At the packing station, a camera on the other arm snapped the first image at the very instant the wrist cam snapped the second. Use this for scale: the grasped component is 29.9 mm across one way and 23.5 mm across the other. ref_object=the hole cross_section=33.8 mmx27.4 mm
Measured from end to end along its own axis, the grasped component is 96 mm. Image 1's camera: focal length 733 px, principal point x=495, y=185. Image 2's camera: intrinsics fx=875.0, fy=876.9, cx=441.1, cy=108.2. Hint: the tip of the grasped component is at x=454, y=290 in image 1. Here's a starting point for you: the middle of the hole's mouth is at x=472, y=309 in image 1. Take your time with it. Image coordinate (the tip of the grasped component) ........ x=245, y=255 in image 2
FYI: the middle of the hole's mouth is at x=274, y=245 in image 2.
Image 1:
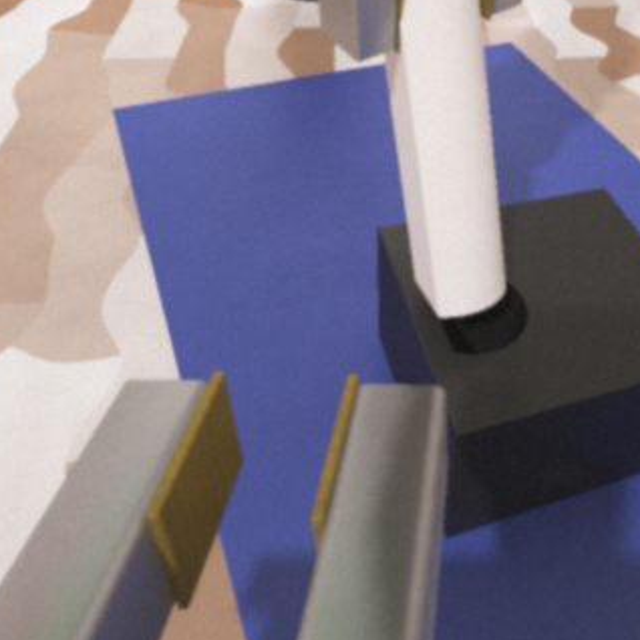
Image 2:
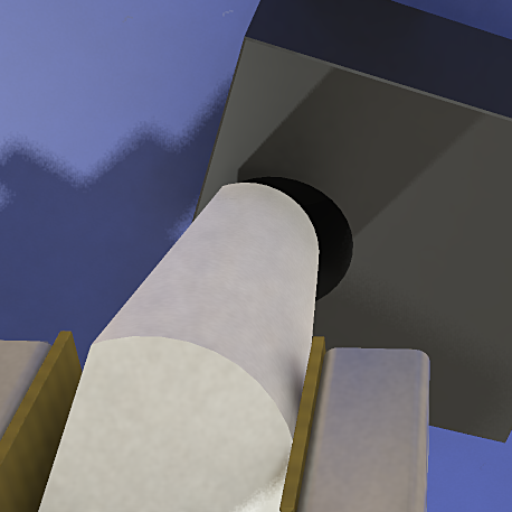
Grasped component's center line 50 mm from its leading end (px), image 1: x=434, y=125
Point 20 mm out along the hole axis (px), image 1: x=477, y=262
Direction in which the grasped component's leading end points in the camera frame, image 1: [0.09, 0.93, 0.34]
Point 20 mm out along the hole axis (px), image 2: x=262, y=302
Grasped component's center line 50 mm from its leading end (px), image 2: x=210, y=334
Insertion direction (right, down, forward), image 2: [-0.06, -0.41, 0.91]
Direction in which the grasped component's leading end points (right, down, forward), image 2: [-0.12, -0.07, 0.99]
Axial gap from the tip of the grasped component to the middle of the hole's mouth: 8.5 mm
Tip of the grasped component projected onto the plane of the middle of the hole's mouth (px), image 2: x=251, y=232
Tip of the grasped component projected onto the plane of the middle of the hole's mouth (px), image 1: x=452, y=309
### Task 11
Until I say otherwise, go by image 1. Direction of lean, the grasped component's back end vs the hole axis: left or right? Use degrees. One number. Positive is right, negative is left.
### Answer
-11
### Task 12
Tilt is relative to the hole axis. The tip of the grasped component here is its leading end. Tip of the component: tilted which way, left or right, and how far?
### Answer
11° to the right
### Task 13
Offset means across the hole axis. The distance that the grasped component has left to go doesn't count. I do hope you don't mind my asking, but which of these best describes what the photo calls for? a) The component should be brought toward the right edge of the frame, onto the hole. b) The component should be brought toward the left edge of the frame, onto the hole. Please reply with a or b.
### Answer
a
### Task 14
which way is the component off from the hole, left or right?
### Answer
left
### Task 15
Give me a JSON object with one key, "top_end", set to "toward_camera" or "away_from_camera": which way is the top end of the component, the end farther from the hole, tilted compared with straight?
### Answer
{"top_end": "away_from_camera"}
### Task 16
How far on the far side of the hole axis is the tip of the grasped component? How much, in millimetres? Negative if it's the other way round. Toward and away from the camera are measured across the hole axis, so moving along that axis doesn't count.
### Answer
-0.7
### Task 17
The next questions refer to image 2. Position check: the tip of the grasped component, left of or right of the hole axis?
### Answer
Left
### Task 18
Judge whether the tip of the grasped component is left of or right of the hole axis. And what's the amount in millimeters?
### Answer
Left, 5.4 mm
